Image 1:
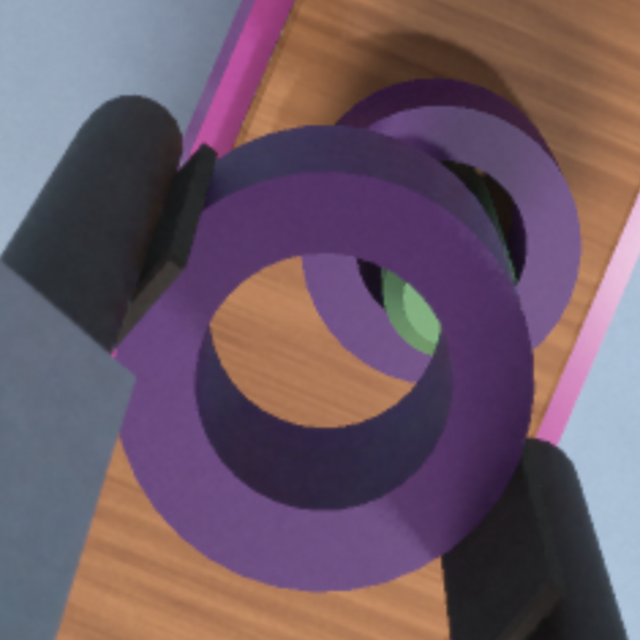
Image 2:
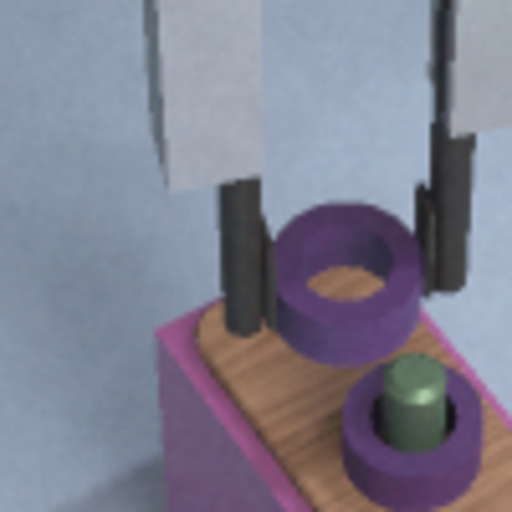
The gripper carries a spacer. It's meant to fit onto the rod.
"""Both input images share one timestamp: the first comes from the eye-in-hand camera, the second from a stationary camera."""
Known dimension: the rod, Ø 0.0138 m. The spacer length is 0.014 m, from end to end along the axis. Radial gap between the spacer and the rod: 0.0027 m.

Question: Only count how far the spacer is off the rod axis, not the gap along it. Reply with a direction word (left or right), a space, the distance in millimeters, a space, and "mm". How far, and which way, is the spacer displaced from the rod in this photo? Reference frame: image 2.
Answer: left 15 mm
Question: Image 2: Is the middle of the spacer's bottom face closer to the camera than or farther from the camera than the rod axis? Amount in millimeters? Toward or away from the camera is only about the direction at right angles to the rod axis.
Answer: Closer, 5 mm
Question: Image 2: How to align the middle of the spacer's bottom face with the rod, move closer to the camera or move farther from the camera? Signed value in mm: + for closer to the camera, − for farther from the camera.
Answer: -5
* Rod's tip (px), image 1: (451, 298)
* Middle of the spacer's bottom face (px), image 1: (325, 312)
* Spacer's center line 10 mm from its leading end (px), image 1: (324, 359)
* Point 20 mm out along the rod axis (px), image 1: (466, 376)
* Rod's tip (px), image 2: (415, 372)
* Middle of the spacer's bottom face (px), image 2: (345, 304)
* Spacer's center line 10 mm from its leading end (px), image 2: (345, 275)
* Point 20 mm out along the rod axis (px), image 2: (417, 317)
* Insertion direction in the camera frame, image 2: [-0.03, 0.68, 0.74]
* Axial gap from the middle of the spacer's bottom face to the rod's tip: 31 mm
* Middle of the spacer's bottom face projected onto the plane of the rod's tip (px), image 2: (344, 391)
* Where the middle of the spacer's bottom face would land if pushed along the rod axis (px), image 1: (327, 202)
